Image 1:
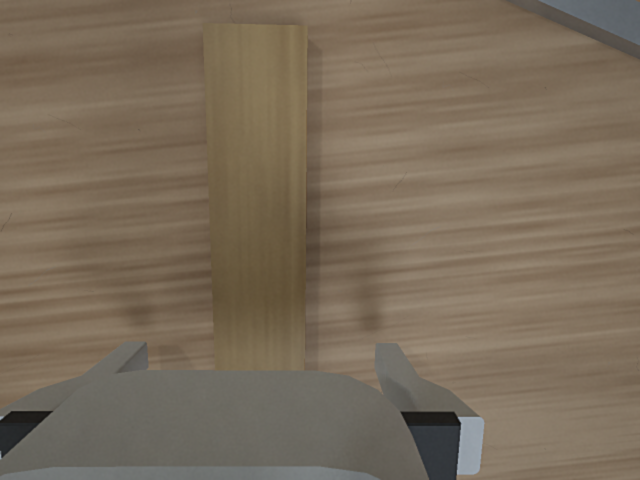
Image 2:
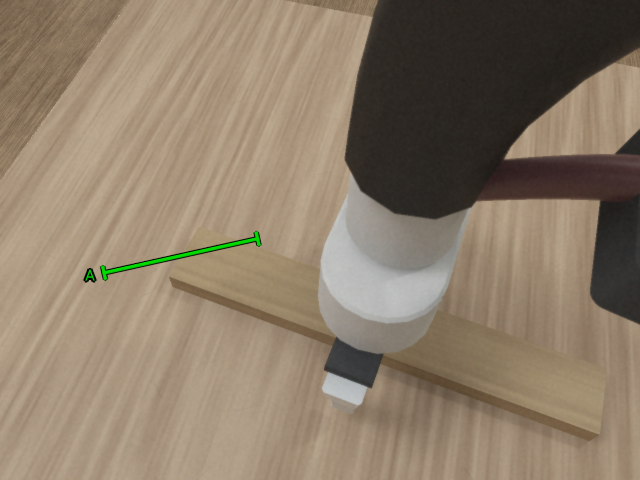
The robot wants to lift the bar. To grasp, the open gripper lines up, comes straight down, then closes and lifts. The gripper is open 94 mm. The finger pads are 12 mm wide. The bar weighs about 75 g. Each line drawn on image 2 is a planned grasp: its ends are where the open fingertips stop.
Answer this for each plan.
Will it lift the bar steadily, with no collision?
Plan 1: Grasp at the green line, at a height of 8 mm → No
